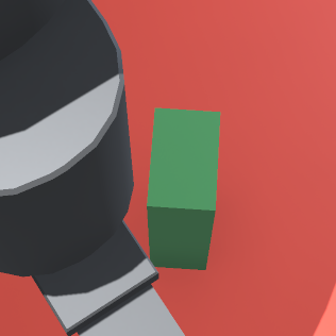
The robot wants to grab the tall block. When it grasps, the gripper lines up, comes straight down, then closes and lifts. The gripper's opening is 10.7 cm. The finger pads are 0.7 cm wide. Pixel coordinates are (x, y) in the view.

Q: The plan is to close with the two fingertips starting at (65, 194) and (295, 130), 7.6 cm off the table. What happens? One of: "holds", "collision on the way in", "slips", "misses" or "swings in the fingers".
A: holds
